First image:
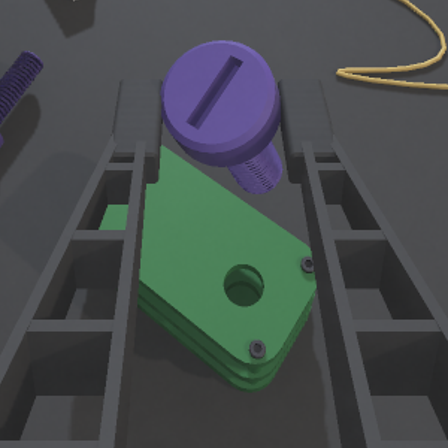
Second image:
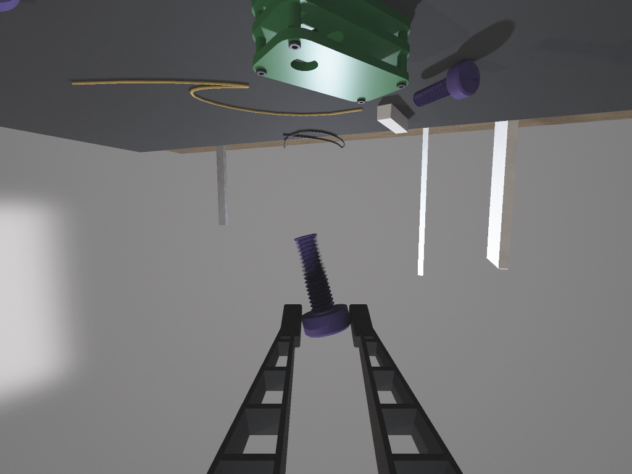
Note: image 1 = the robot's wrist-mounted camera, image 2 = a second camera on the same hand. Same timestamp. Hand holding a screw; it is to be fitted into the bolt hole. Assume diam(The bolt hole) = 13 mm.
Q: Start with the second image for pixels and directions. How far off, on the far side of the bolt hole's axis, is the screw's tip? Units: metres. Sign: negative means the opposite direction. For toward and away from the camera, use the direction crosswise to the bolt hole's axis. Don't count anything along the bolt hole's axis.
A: -0.0032
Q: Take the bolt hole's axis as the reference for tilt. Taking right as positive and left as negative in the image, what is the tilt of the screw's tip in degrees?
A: -14°
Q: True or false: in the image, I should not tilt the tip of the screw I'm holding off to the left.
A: True
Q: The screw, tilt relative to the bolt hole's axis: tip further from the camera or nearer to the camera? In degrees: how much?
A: further, 10°
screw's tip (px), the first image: (258, 170)
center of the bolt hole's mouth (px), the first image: (243, 284)
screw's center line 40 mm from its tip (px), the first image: (222, 104)
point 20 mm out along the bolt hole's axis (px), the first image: (246, 259)
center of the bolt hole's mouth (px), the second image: (304, 64)
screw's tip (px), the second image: (305, 236)
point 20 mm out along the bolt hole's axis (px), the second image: (304, 109)
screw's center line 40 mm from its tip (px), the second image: (325, 316)
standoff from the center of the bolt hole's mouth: 0.0805 m
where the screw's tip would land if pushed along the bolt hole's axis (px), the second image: (304, 61)
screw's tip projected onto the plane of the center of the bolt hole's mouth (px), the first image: (243, 295)
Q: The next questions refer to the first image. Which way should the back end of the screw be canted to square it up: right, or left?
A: It should be canted right.
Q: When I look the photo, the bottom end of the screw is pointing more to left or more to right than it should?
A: right
